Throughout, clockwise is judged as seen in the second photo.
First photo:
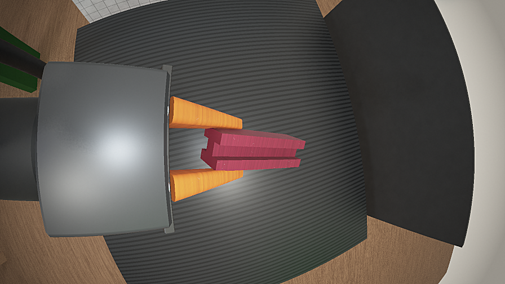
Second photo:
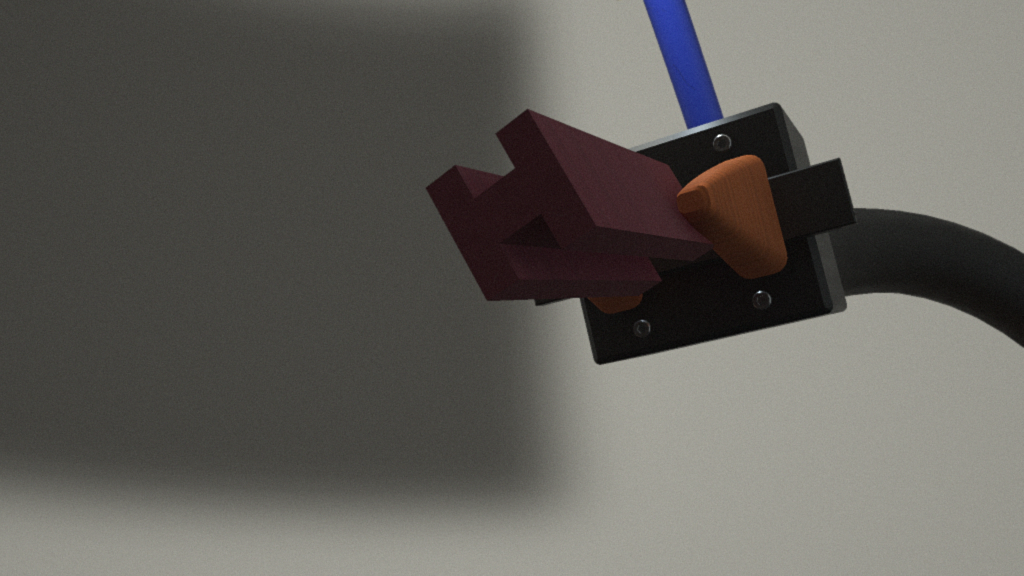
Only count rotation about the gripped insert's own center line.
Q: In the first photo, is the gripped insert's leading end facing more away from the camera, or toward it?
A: Away
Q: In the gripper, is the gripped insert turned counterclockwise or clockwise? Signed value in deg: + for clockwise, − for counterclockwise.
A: -18
